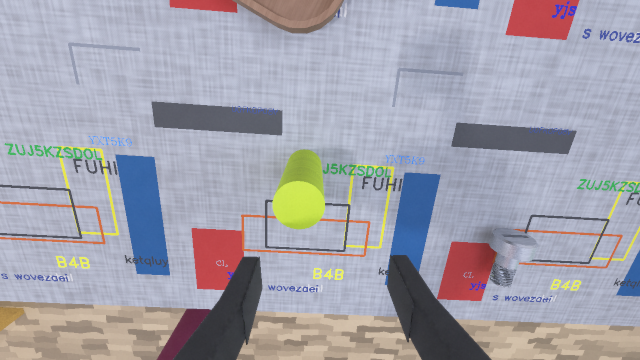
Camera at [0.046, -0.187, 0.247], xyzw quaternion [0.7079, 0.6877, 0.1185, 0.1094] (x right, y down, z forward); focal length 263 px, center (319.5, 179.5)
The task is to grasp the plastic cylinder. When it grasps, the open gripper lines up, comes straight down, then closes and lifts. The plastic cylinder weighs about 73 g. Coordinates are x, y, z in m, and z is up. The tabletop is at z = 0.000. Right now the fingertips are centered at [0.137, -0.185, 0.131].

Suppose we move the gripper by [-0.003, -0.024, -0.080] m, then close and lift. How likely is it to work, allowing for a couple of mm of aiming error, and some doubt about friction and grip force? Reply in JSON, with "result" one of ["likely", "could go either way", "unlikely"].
{"result": "unlikely"}

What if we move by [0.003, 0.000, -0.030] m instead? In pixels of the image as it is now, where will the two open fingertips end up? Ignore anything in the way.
[270, 245] and [375, 244]

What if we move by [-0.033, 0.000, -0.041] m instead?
[268, 187] and [374, 186]
